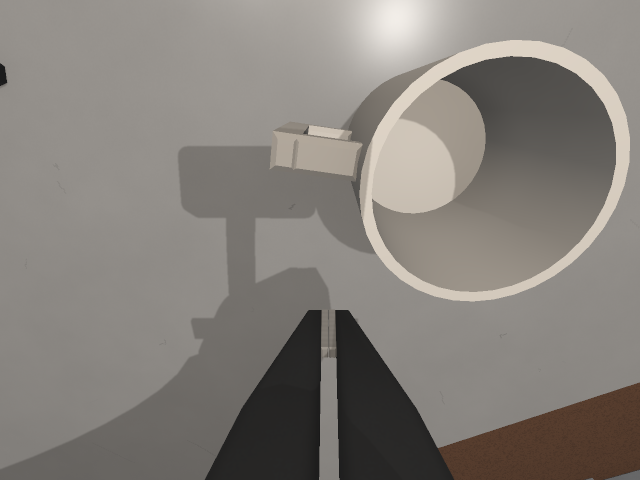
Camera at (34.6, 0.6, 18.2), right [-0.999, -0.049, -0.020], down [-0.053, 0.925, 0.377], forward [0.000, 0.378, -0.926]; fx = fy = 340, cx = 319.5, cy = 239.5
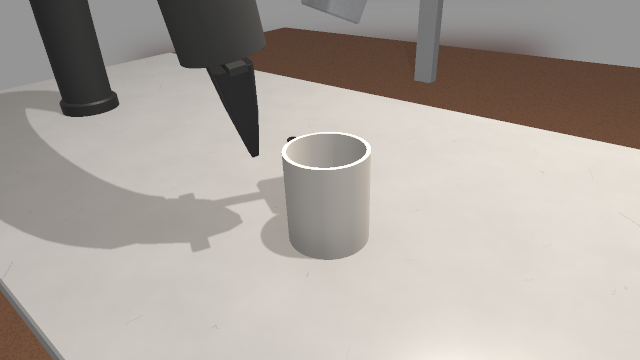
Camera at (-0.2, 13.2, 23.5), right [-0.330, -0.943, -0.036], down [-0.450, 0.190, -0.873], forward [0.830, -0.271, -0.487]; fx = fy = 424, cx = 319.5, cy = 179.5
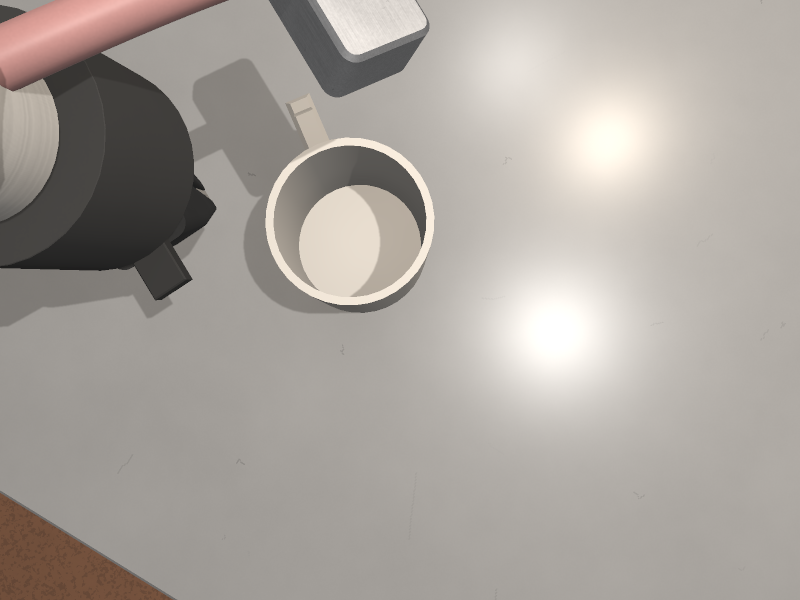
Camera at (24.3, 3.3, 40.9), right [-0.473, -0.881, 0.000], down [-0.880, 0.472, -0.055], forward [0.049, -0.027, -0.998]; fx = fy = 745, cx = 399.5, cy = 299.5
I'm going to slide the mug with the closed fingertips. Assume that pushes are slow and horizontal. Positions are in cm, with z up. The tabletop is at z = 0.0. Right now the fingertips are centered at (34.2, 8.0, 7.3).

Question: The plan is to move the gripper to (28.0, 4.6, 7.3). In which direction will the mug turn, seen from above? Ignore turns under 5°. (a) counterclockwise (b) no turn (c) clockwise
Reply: a
